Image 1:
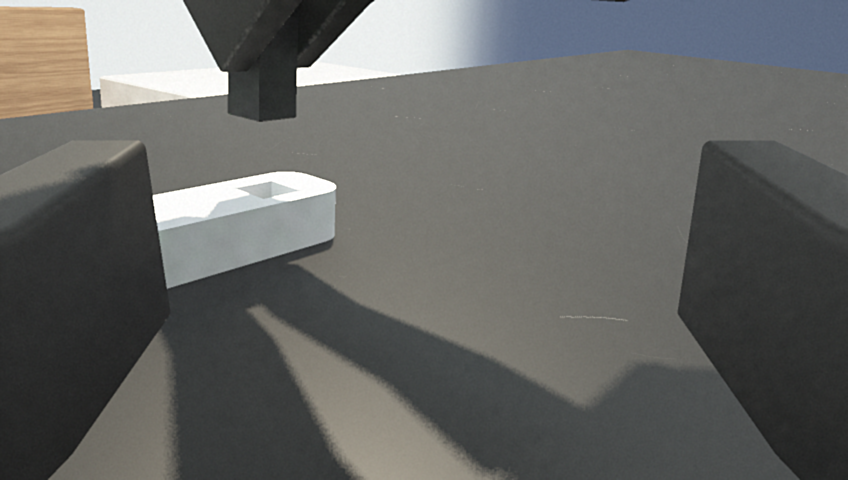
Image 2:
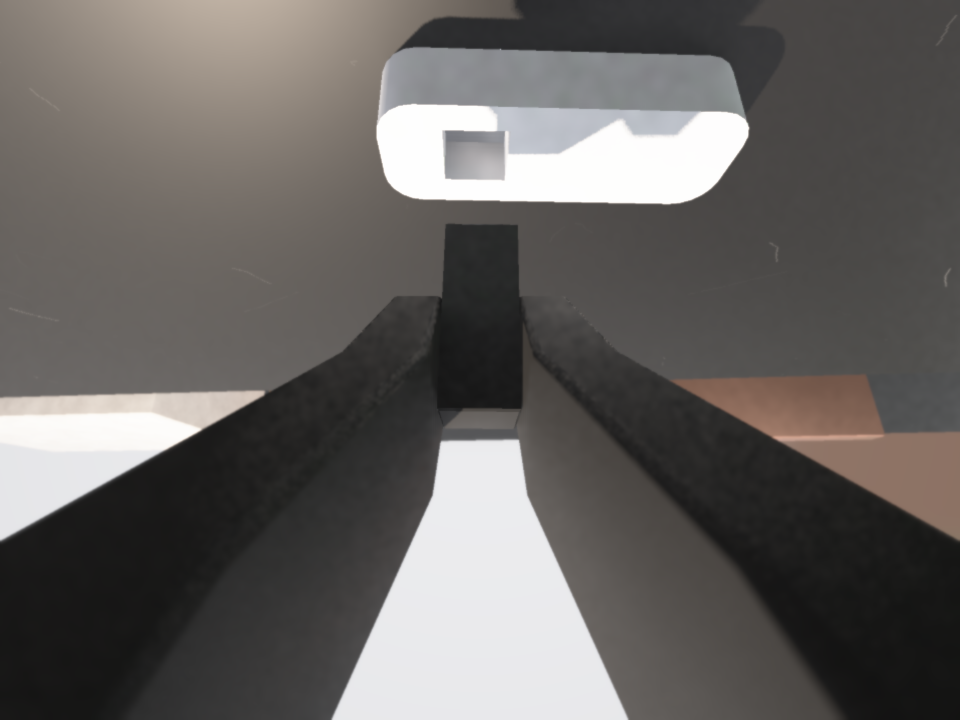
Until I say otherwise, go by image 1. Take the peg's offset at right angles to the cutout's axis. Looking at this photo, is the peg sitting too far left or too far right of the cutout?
It's sitting too far left.
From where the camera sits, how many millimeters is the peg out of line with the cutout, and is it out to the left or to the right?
1.3 mm, to the left
